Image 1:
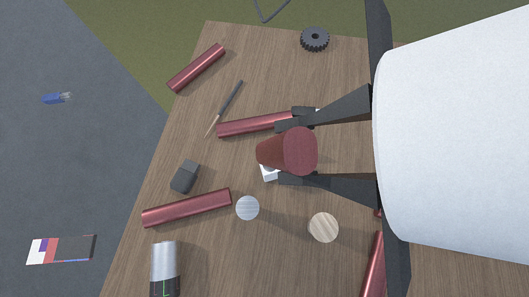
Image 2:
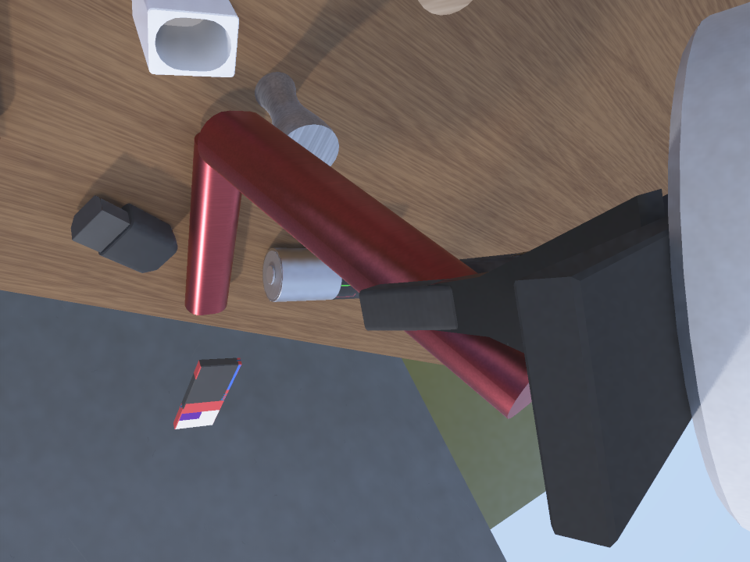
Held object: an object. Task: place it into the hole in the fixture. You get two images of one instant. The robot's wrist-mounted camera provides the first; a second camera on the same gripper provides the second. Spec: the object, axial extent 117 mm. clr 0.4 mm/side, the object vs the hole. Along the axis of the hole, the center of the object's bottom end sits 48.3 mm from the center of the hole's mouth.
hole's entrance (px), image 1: (269, 162)
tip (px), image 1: (264, 153)
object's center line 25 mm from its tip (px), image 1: (268, 153)
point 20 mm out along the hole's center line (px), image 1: (269, 157)
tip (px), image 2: (233, 138)
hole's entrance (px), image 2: (194, 45)
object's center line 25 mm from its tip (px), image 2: (282, 177)
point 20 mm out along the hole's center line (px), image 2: (206, 74)
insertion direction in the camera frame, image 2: [-0.38, -0.72, 0.58]
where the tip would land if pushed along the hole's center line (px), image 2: (201, 63)
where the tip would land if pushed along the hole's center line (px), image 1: (265, 165)

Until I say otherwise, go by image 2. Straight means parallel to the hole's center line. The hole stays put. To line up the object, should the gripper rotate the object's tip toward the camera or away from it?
Rotate the tip 4° away from the camera.

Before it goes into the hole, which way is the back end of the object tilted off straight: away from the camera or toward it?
The back end is tilted 4° away from the camera.

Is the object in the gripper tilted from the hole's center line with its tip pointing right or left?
left

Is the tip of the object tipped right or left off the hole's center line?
left

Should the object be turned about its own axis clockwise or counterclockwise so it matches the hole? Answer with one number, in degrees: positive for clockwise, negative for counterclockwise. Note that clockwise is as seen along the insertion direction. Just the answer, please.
-11

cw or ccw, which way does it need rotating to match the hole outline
ccw

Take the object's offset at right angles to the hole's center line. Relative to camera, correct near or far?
Near

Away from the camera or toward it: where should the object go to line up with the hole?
Toward it

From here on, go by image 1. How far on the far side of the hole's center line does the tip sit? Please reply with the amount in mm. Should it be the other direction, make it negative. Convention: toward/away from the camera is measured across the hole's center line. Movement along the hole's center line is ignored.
-4.3

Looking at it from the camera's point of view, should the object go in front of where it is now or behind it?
behind
